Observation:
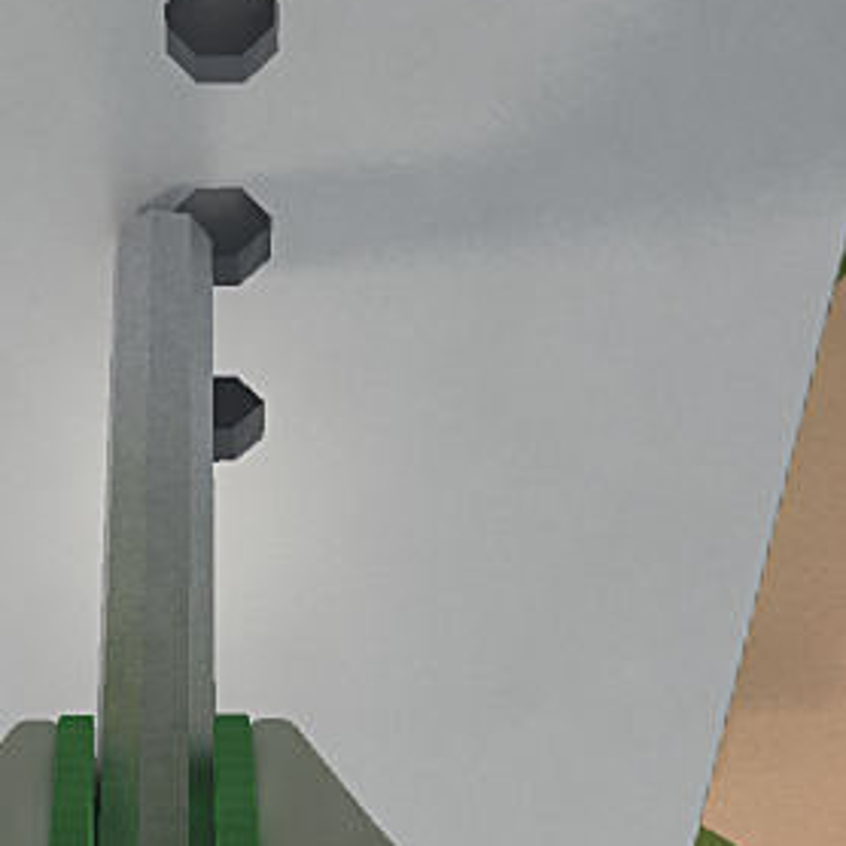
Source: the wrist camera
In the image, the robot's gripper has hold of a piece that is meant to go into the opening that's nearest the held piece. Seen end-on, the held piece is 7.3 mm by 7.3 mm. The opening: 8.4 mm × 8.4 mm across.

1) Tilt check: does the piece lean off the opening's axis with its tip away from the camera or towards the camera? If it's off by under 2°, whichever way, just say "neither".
Towards
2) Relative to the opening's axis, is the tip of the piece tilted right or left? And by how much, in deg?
Right, 1°
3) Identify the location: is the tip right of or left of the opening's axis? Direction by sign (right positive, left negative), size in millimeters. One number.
-4.4
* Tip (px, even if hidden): (162, 244)
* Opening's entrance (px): (218, 238)
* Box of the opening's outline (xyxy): [165, 187, 271, 286]
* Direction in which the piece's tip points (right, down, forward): [0.01, -0.81, 0.58]
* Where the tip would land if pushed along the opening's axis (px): (162, 238)
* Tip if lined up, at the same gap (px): (218, 244)
